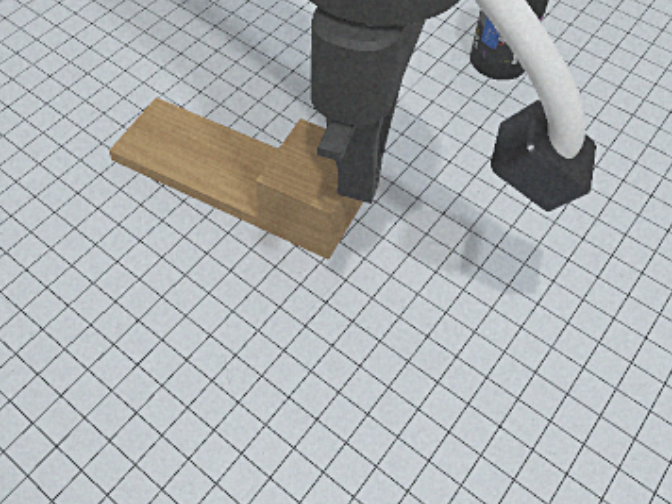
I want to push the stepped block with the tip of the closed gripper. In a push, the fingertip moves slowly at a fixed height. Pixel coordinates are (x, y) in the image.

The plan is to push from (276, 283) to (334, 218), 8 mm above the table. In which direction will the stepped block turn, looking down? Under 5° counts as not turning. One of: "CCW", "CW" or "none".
CCW
